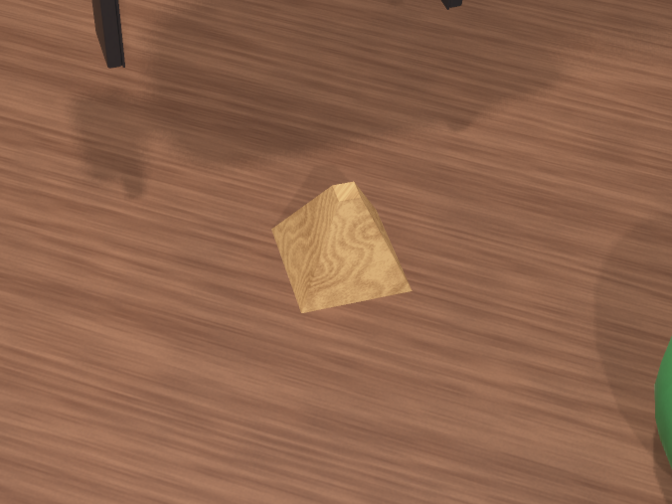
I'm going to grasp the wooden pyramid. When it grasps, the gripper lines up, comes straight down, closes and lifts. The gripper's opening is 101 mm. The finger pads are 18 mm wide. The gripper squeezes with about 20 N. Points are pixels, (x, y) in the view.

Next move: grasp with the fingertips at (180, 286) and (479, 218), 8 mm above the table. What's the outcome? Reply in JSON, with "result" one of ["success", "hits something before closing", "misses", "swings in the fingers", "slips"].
{"result": "success"}
